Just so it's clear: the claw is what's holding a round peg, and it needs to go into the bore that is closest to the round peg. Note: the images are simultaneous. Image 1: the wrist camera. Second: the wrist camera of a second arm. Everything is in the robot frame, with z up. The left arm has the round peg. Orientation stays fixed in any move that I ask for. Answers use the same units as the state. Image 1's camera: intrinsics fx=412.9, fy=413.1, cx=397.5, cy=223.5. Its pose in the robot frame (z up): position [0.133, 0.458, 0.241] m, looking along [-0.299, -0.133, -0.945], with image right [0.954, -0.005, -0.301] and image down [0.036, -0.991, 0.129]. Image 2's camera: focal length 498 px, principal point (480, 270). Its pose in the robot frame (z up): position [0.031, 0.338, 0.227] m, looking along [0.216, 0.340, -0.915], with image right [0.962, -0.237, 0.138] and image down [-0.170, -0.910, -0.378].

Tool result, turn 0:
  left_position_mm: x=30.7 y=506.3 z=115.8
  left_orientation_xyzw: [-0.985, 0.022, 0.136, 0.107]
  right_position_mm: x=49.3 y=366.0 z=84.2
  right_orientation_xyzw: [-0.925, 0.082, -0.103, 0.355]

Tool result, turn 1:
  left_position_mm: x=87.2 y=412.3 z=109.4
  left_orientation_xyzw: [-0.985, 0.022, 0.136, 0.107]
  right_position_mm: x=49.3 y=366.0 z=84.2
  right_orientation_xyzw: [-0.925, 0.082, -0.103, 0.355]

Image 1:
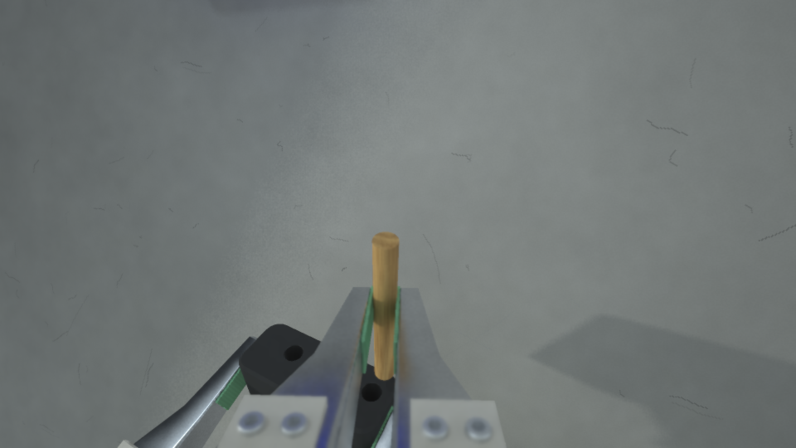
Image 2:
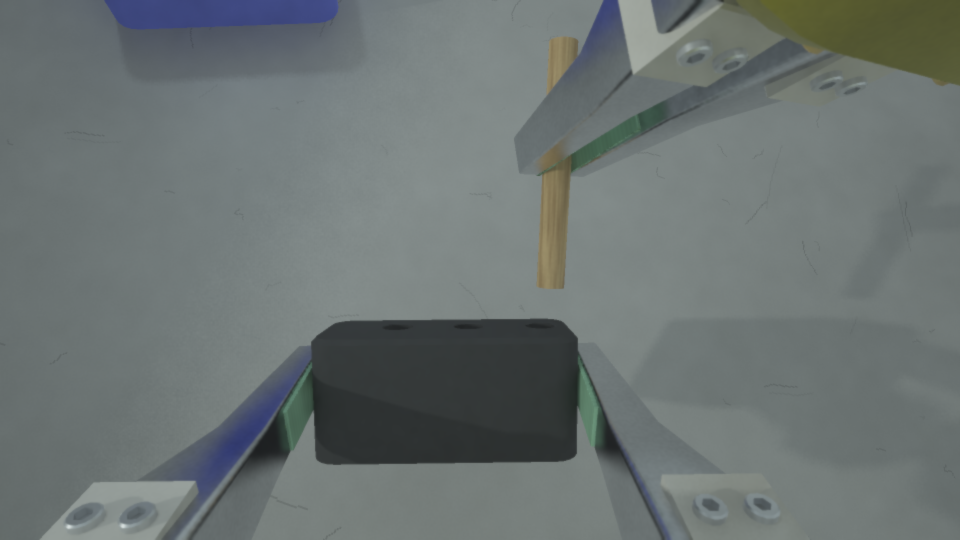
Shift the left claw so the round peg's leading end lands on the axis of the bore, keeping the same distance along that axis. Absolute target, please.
x=82.7 y=411.0 z=113.2
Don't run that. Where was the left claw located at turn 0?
x=30.7 y=506.3 z=115.8
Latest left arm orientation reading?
[-0.985, 0.022, 0.136, 0.107]
